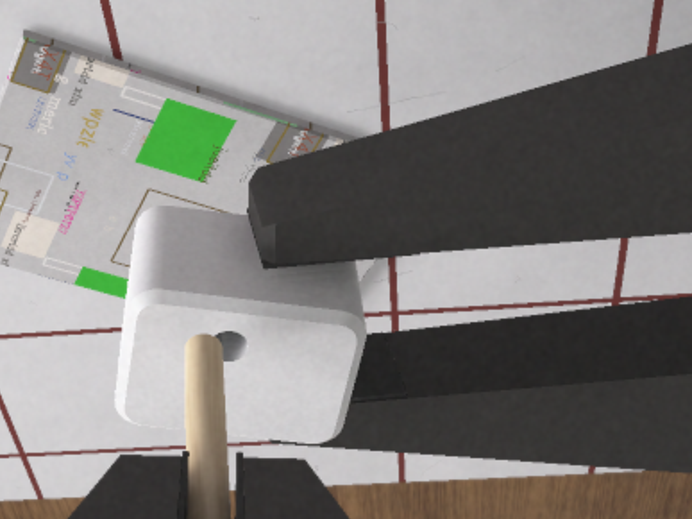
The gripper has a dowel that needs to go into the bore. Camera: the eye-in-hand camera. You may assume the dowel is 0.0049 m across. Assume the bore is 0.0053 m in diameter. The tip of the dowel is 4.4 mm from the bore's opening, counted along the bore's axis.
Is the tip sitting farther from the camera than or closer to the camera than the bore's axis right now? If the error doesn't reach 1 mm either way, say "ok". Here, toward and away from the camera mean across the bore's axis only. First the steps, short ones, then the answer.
Tip at (203, 347), bore at (228, 346)
Gap along the axis ≈ 4.4 mm
Pushed straight in, it lands at (203, 326)
Its miss has a component of 19.8 px closer to the camera
Scale that way ≈ 5.89 px/mm
Offset = 19.8 / 5.89 = 3.4 mm
=> closer
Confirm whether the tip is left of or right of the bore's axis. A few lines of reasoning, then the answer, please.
Tip at (203, 347), bore at (228, 346)
Gap along the axis ≈ 4.4 mm
Pushed straight in, it lands at (203, 326)
Its miss has a component of 24.8 px left
Scale that way ≈ 7.46 px/mm
Offset = 24.8 / 7.46 = 3.3 mm
=> left
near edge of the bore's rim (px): (228, 331)
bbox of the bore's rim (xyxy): [209, 331, 248, 361]
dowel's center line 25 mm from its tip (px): (207, 484)
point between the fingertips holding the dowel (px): (211, 511)
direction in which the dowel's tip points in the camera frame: [-0.03, -0.52, 0.85]
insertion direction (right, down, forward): [0.00, -0.53, 0.85]
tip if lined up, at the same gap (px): (228, 367)
